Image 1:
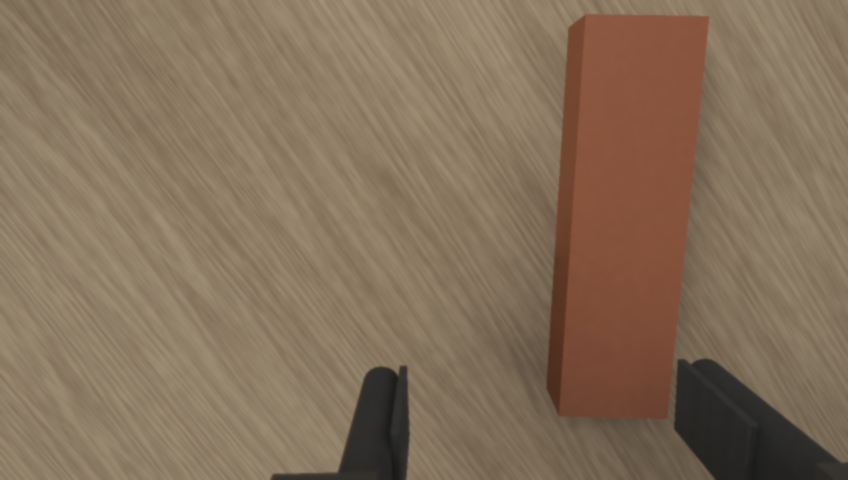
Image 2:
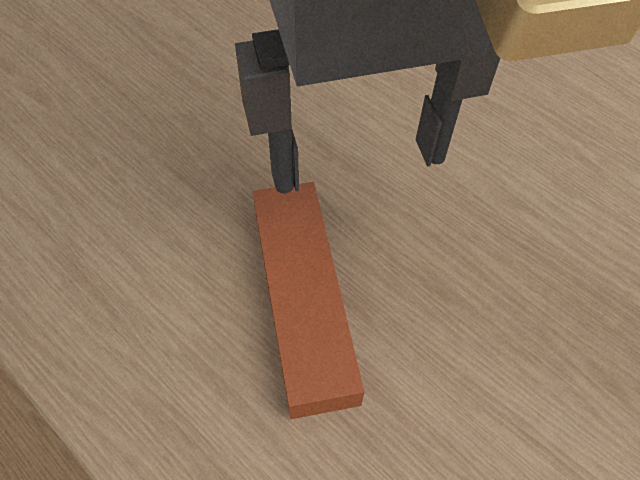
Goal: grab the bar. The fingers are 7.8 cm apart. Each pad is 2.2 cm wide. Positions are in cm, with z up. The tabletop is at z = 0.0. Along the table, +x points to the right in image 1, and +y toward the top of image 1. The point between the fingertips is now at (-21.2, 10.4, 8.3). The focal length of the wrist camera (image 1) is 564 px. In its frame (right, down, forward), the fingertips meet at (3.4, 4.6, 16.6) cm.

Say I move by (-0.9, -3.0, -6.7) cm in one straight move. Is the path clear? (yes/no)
no
